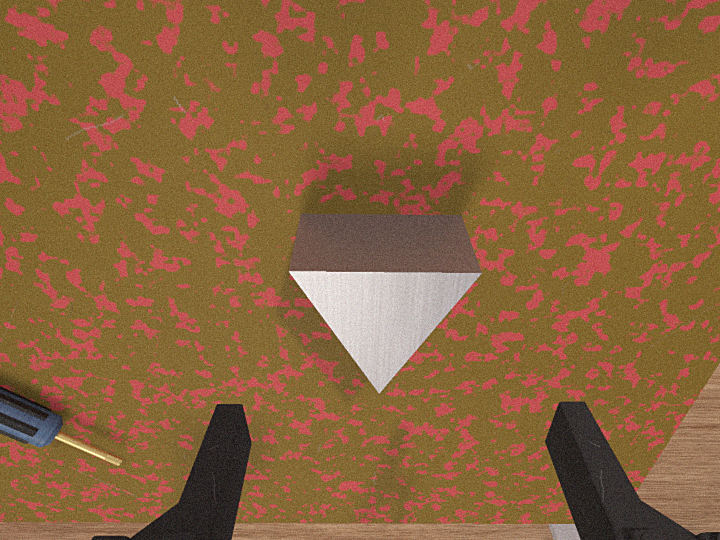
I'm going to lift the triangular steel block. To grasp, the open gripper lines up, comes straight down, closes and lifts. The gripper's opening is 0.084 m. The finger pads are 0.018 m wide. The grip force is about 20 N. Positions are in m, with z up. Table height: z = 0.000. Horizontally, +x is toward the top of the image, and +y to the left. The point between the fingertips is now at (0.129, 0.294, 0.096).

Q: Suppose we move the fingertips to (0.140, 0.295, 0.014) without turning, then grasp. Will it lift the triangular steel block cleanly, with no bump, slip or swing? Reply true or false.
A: true

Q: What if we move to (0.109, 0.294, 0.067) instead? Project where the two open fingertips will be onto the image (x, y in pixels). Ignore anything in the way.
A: (271, 390) and (511, 388)
